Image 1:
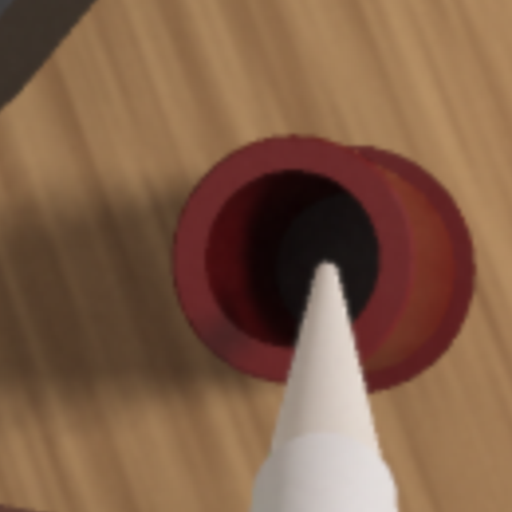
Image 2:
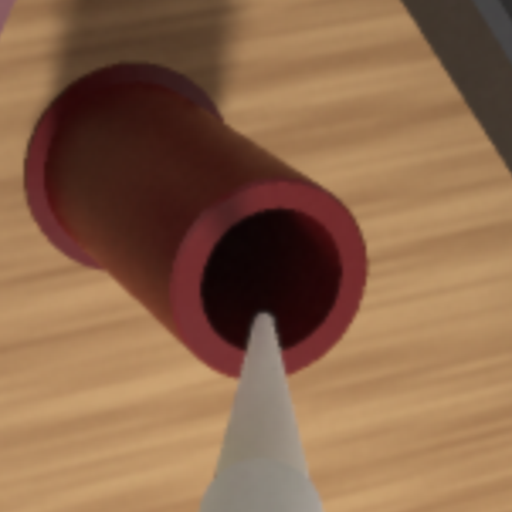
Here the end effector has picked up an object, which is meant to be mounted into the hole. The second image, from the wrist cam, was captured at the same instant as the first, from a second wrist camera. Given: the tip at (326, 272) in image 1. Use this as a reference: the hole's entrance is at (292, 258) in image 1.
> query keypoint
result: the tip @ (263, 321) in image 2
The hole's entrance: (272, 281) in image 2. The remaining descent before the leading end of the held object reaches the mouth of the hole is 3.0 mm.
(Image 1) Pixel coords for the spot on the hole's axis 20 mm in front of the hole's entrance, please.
(254, 251)

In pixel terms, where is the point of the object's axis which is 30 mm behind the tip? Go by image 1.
(324, 423)

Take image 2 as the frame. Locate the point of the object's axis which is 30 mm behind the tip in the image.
(262, 451)

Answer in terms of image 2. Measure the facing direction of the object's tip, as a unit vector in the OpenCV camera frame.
[0.01, -0.20, 0.98]

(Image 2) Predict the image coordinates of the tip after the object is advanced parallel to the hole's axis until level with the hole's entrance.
(251, 311)

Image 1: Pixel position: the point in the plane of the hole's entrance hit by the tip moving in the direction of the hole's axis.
(331, 273)

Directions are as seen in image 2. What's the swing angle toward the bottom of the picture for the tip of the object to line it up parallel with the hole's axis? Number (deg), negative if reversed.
0

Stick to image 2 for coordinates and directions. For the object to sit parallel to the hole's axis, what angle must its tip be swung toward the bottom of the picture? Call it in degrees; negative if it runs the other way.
0

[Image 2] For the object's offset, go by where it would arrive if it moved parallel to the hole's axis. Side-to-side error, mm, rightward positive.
-2.1 mm

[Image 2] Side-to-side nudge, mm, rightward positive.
2.1 mm

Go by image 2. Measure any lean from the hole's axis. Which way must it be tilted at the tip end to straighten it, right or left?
left

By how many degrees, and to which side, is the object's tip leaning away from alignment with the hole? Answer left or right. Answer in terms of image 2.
22 degrees, right

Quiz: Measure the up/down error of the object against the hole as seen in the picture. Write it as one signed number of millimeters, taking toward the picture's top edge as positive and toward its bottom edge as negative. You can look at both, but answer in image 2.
-2.8 mm

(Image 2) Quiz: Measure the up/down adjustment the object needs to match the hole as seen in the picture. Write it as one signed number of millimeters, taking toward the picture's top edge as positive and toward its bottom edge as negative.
+2.8 mm
